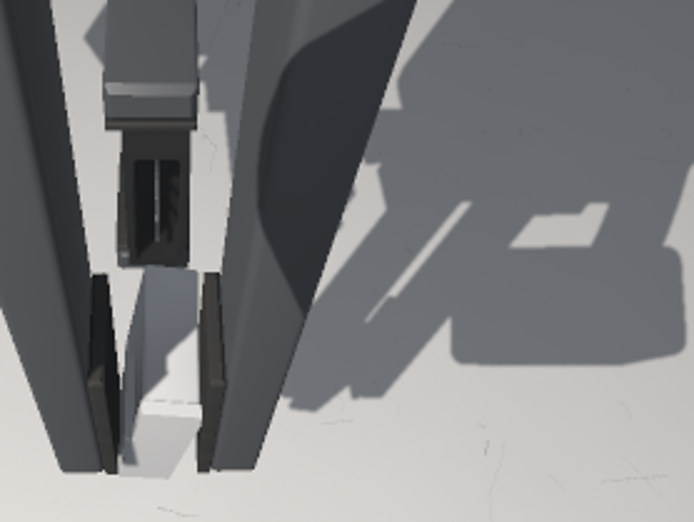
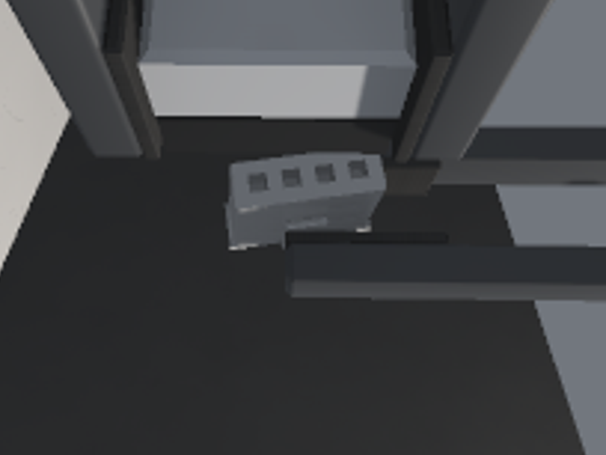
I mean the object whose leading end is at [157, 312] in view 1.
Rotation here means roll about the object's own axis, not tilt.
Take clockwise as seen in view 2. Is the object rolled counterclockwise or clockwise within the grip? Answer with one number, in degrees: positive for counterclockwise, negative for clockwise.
10

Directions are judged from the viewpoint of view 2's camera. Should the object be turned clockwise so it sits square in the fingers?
yes

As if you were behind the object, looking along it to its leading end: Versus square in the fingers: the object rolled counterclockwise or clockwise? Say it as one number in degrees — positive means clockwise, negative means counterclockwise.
10

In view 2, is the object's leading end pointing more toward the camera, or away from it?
toward

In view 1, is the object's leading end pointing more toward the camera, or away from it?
away
